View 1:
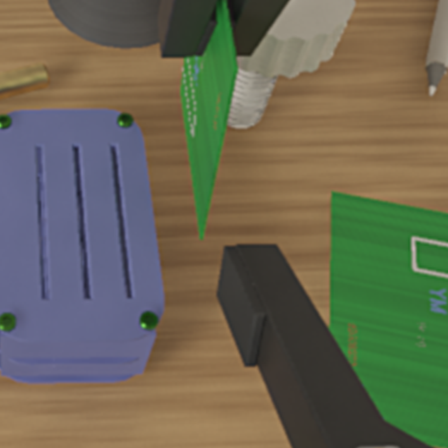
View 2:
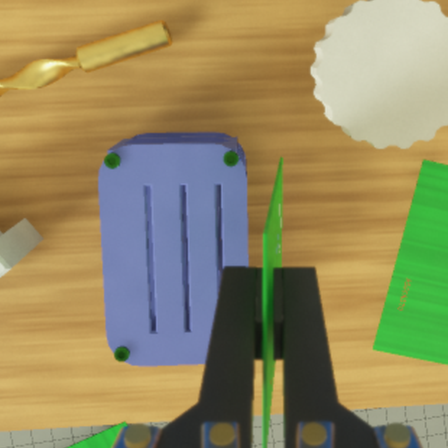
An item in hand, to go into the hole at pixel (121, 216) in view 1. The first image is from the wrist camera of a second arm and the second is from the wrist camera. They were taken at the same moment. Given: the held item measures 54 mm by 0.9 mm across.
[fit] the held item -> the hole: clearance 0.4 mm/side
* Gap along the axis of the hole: 1.24 cm
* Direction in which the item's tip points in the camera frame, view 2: [0.03, -0.19, 0.98]
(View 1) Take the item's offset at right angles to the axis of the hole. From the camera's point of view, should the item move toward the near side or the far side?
Toward the near side.
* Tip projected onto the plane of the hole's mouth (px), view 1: [184, 182]
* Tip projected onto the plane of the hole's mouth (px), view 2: [279, 224]
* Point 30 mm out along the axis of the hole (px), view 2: [216, 286]
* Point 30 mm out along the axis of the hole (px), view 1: [132, 165]
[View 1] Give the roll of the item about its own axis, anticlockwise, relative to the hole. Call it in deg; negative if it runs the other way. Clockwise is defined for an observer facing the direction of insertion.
-1
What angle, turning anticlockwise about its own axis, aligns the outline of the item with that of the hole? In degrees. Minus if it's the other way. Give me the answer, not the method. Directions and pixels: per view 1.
1
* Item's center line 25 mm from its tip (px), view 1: [197, 118]
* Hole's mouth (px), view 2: [220, 258]
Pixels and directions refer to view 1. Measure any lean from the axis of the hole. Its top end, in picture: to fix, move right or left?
right
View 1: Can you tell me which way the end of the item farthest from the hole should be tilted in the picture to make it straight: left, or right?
Right
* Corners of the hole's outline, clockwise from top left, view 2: [216, 186], [220, 186], [224, 327], [219, 328]
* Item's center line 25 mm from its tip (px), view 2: [277, 258]
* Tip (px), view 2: [280, 233]
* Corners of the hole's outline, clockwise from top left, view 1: [111, 146], [116, 146], [132, 294], [127, 294]
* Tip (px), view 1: [190, 162]
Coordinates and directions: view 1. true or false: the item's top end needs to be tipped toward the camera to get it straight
false
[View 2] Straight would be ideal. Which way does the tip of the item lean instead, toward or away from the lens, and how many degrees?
Toward the lens, 2°
